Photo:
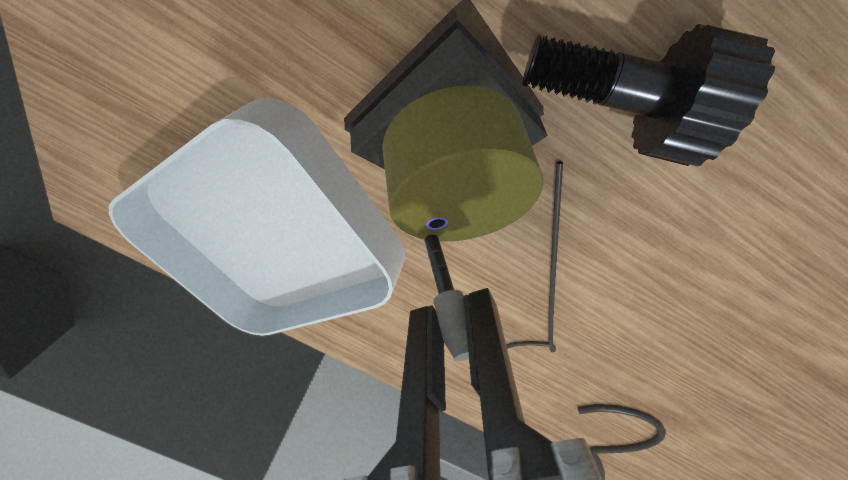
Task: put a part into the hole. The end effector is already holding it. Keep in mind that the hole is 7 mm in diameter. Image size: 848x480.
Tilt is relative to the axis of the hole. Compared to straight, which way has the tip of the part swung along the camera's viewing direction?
Away from the camera

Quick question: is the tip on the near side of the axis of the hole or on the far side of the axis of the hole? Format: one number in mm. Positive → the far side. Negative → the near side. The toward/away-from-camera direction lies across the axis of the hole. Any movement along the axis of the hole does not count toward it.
7.2

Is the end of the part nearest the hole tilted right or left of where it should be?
left
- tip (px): (430, 237)
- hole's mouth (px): (437, 223)
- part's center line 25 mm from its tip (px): (445, 286)
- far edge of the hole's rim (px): (437, 227)
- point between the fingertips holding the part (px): (452, 308)
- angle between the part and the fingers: 19°
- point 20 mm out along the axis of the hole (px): (444, 266)
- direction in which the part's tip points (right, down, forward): [-0.22, -0.77, 0.59]
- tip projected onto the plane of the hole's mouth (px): (430, 233)
